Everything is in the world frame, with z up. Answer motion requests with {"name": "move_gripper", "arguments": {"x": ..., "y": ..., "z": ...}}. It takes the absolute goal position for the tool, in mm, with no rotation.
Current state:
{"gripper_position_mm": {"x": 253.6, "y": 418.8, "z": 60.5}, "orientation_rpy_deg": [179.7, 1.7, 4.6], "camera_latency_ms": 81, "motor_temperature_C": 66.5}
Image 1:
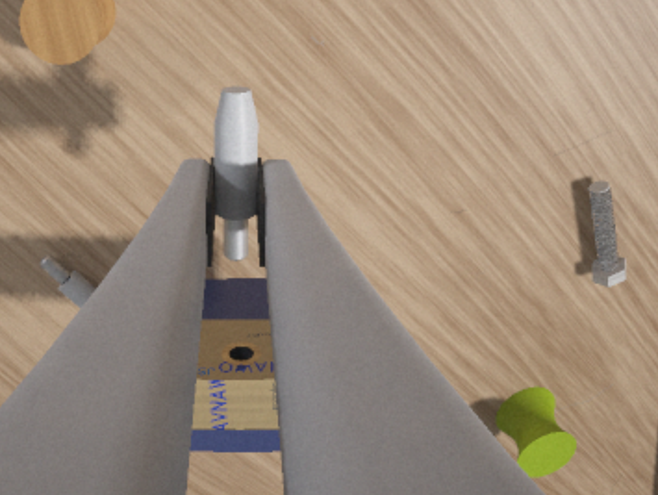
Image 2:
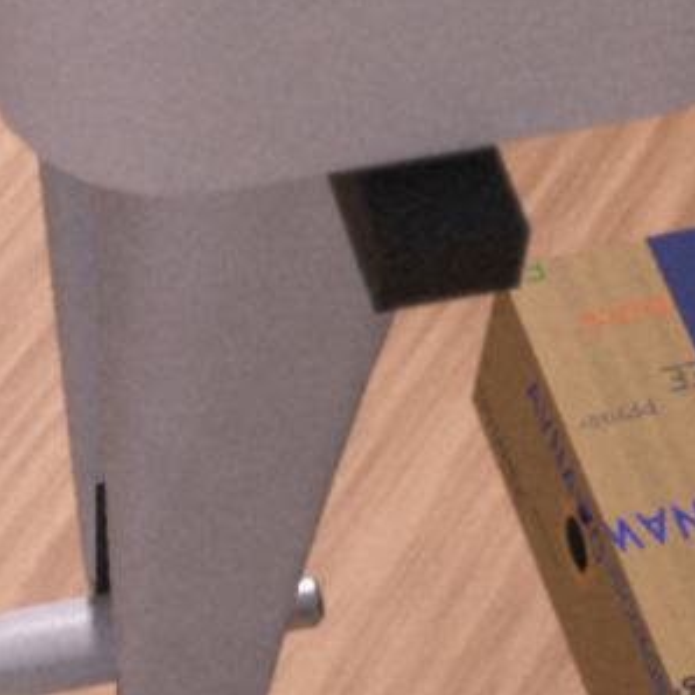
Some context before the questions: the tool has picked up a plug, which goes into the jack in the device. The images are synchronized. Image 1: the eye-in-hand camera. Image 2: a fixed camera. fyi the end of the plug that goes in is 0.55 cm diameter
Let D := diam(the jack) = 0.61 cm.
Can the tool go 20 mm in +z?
{"name": "move_gripper", "arguments": {"x": 253.6, "y": 418.8, "z": 80.5}}
